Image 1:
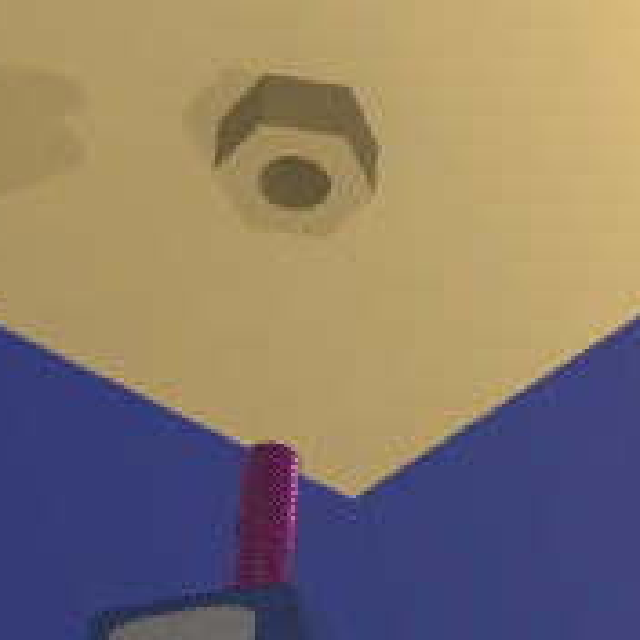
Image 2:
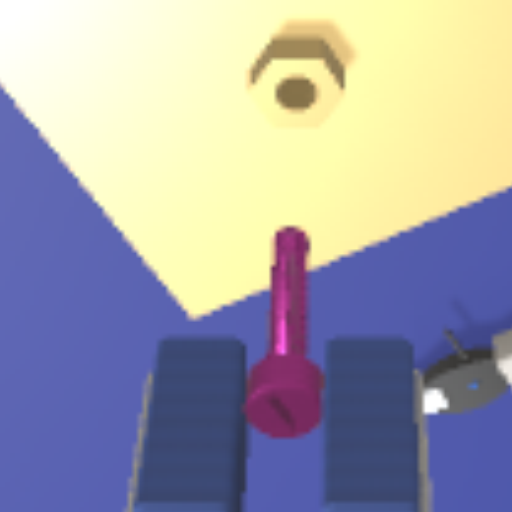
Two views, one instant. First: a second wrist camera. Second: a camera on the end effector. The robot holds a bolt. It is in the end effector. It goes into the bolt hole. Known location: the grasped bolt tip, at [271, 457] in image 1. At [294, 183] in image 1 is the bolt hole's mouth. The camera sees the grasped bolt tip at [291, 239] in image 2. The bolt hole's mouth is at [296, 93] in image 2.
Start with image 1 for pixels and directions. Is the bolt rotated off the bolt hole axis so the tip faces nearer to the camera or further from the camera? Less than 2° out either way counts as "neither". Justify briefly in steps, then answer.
If it were straight, the bolt would be seen about 56° from end-on
It's seen about 56° from end-on
Its rear end leans 56 - 56 = 0°
So: neither

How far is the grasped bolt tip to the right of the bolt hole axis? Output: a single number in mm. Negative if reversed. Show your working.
Tip at [271, 457], bolt hole at [294, 183]
Gap along the axis ≈ 23.6 mm
Pushed straight in, it lands at [295, 183]
Its miss has a component of 1.3 px to the right
Scale that way ≈ 13.59 px/mm
Offset = 1.3 / 13.59 = 0.1 mm
So: 0.1
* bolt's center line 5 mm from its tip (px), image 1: [266, 520]
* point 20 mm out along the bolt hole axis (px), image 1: [274, 413]
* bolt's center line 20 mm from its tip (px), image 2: [285, 397]
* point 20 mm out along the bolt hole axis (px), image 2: [292, 214]
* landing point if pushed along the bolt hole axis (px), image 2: [296, 94]
